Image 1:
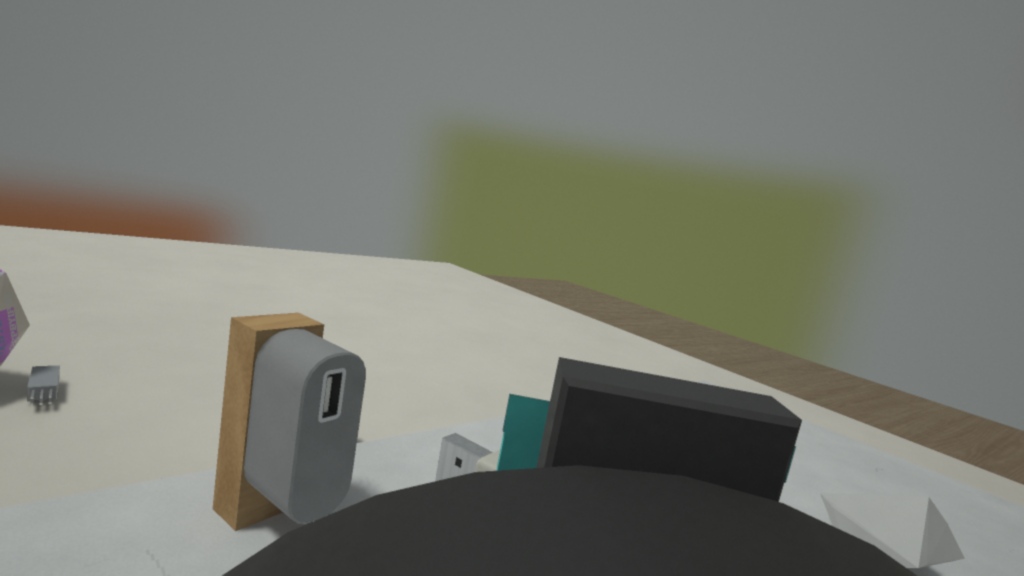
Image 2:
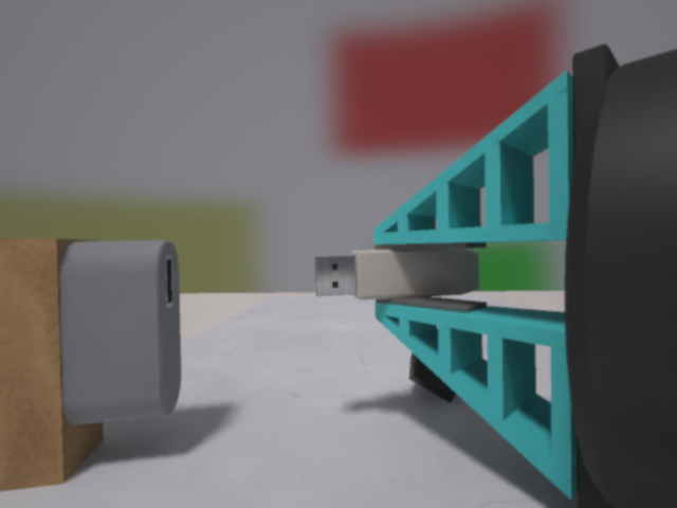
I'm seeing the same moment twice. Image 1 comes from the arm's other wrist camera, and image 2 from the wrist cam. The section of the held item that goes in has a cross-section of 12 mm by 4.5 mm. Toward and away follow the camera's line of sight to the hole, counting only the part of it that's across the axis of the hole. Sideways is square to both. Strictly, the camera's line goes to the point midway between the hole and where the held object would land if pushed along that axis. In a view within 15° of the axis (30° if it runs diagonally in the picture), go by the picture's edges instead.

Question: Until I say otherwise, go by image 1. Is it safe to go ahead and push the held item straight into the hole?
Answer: Yes. It's lined up and straight, so guide it straight in.
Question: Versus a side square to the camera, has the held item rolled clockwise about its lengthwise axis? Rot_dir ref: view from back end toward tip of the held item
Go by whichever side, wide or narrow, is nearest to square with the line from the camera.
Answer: No
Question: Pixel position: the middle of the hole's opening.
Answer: (332, 395)
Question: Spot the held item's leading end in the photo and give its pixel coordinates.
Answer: (444, 459)
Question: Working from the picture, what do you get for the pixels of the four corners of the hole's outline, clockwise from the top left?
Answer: (327, 374), (342, 371), (337, 414), (321, 418)
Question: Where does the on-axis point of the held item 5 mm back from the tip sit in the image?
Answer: (461, 469)
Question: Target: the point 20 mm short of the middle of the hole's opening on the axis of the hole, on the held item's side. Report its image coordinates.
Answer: (382, 423)
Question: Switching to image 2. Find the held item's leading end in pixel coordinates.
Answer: (315, 276)
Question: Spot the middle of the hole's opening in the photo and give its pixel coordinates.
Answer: (169, 280)
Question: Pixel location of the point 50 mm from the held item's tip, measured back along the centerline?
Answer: (469, 270)
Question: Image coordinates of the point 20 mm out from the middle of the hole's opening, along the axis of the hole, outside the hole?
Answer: (243, 278)
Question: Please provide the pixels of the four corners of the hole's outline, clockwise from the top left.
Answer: (166, 259), (171, 258), (172, 301), (167, 303)
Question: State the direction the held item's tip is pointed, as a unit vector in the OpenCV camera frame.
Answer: [-0.98, 0.03, -0.18]
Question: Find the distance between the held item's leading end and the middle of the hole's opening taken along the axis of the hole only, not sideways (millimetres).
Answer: 40.9 mm
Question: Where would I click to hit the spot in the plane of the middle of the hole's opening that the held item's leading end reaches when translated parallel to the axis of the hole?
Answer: (169, 280)
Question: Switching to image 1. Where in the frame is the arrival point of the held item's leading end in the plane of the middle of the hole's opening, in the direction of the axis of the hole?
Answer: (332, 395)
